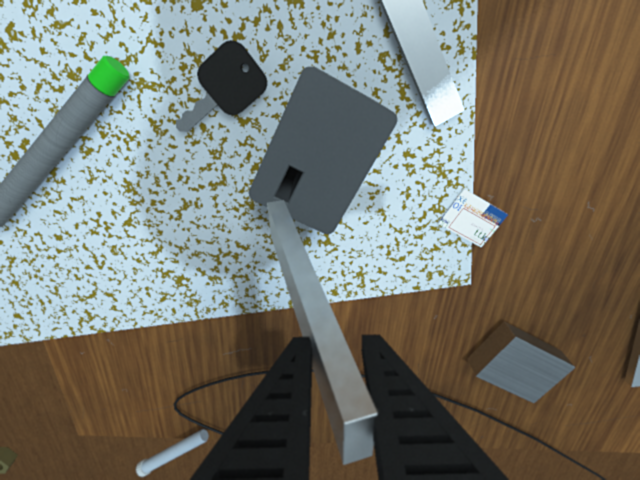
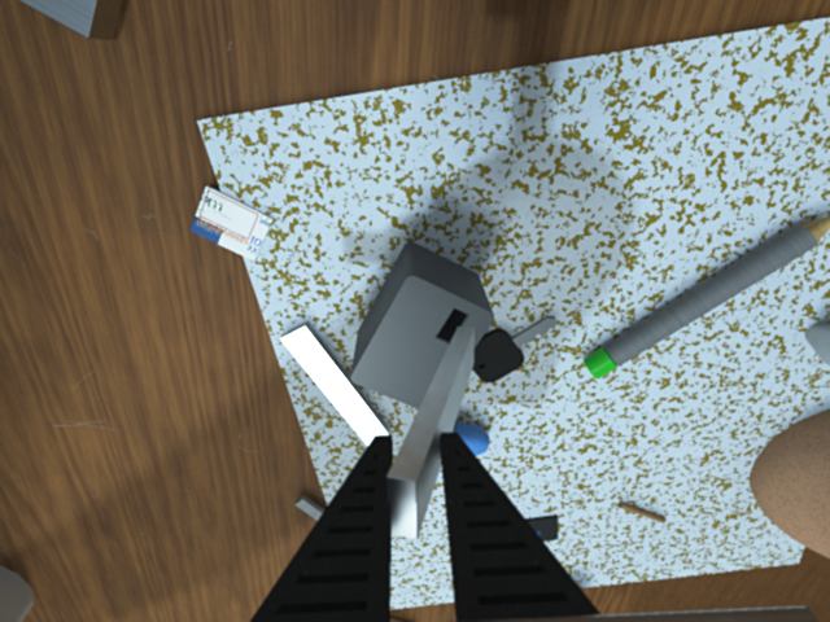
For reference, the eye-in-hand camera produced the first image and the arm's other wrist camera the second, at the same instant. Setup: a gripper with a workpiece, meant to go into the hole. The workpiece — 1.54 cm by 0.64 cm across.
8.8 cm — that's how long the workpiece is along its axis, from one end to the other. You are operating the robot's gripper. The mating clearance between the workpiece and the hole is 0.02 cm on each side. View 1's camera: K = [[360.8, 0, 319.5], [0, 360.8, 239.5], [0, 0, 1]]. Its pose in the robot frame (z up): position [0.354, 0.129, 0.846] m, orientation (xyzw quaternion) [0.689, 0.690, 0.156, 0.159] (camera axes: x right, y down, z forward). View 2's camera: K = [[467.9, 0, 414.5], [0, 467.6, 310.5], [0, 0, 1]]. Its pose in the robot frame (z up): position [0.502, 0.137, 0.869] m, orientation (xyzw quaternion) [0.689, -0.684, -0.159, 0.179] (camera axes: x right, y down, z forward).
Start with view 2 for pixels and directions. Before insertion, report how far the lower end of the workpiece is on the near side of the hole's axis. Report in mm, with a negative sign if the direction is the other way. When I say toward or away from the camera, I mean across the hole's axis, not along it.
5.0

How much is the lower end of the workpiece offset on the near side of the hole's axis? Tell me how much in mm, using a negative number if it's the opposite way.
5.0

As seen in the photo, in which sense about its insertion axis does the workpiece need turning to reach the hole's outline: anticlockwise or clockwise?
clockwise

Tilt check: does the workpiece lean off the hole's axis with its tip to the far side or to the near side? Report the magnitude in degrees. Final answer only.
Far side, 11.4°

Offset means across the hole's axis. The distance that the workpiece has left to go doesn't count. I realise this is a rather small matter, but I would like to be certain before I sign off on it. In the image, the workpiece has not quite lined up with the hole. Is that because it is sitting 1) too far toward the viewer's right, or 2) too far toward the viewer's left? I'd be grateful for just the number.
1

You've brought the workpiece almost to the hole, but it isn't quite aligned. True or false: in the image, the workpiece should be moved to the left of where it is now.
True

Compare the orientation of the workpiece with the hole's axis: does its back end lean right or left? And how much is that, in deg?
Left, 13.9°

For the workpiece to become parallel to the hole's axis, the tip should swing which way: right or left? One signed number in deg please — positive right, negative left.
-13.9

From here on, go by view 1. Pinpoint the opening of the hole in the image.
[288, 185]

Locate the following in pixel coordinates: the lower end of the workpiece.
[277, 218]

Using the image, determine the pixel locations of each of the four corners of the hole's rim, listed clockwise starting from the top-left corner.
[289, 166], [303, 173], [288, 203], [274, 196]

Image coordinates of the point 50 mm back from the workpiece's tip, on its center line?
[309, 306]

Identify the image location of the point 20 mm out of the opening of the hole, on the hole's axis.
[284, 200]

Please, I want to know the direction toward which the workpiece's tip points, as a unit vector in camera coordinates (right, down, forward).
[-0.27, -0.53, 0.80]

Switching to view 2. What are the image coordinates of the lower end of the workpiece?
[465, 345]

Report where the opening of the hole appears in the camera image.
[452, 326]

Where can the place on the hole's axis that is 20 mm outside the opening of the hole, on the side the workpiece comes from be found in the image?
[457, 351]

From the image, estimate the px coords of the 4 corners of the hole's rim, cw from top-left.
[454, 309], [468, 315], [449, 343], [436, 337]

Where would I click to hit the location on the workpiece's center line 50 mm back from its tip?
[439, 414]

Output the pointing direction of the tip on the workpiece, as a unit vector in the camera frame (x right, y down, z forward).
[0.25, -0.33, 0.91]

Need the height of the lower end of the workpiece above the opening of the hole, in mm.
25.1 mm

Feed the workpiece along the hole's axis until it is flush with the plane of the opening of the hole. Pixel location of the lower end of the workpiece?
[458, 314]

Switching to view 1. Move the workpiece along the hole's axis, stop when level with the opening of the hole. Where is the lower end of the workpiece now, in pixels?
[283, 197]

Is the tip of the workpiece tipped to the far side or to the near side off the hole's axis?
Near side

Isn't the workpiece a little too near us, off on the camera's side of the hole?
No

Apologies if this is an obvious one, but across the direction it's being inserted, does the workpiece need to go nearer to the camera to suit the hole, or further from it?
nearer
